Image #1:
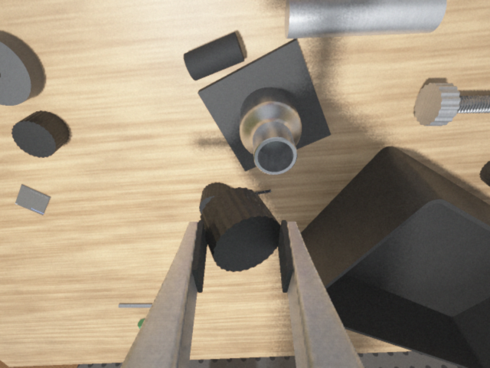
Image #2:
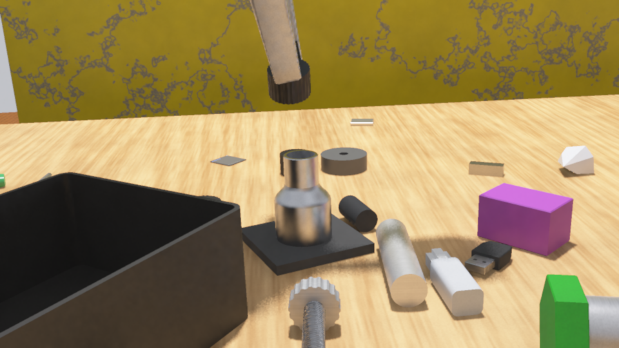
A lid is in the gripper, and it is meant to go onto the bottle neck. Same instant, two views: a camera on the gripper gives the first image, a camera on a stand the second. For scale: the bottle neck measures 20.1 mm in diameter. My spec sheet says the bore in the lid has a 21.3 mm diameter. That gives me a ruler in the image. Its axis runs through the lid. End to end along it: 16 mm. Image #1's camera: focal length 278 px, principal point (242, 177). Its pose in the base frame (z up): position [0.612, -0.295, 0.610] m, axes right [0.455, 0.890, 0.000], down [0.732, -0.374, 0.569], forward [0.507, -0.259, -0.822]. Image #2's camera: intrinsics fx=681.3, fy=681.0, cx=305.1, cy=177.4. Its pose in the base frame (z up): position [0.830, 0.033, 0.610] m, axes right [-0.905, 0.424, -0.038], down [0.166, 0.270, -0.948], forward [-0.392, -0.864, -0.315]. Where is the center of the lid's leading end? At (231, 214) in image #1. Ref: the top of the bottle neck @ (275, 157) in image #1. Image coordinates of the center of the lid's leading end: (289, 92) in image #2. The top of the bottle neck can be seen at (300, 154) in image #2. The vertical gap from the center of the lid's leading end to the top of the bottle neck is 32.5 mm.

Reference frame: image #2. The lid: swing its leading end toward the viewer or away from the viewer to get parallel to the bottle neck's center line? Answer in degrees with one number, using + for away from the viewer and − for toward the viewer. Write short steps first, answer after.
If it were straight, the lid would be seen about 79° from end-on
It's seen about 57° from end-on
Its rear end leans 79 - 57 = 22° toward the viewer, so its leading end points away from the viewer
Answer: -22
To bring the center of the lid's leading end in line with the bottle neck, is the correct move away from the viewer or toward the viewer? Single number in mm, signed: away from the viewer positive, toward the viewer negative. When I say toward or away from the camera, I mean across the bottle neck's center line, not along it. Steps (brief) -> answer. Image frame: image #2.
Image #2: leading end at (289, 92), bottle neck at (300, 154)
Image #1: leading end at (231, 214), bottle neck at (275, 157)
Let g be the gap along the axis, d the offset away from image #2's camera, and s the offset to the right in image #2
s ≈ -4.7 mm
In image #2 it looks 36.6 mm out along the axis: 0.96 g + 0.28 d = 36.6
In image #1 it looks -20.0 mm across the axis (right is positive): -0.99 d + 0.17 s = -20.0
Solving: g = 32.5 mm, d = 19.4 mm
Answer: -19.4
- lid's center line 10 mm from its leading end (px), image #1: (241, 232)
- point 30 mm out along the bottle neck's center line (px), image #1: (283, 198)
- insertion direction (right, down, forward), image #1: [0.00, -0.57, 0.82]
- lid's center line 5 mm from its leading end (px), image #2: (289, 85)
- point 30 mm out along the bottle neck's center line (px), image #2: (298, 103)
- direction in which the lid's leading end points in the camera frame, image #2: [0.04, 0.76, 0.65]
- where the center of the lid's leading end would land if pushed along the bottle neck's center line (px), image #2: (292, 145)
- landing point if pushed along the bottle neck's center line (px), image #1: (233, 167)
